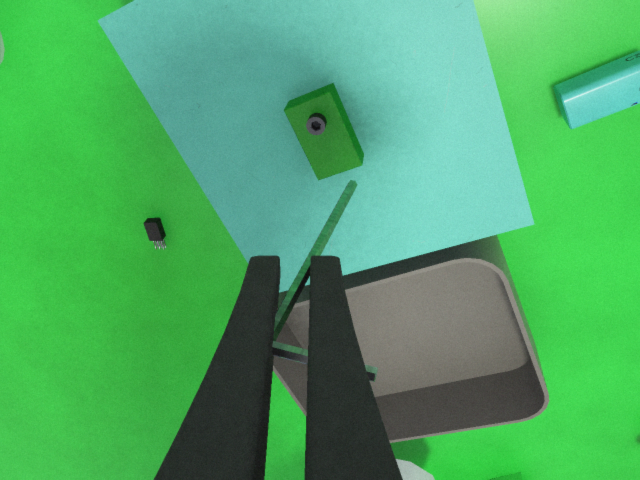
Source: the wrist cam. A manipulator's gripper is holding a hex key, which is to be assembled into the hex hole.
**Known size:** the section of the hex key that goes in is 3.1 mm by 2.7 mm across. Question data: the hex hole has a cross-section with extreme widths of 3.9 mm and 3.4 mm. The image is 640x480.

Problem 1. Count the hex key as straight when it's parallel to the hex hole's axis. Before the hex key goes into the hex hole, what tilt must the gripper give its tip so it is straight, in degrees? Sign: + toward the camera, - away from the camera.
-6°
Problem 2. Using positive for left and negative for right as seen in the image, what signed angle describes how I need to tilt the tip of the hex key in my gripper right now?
9°
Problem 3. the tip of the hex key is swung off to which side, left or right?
right
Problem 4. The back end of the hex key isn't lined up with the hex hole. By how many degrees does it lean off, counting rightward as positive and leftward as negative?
-9°
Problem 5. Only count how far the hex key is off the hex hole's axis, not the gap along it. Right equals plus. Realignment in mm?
-18.0 mm
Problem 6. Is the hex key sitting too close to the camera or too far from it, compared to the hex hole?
Too close
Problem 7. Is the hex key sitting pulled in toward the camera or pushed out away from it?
Pulled in toward the camera, 9.7 mm.
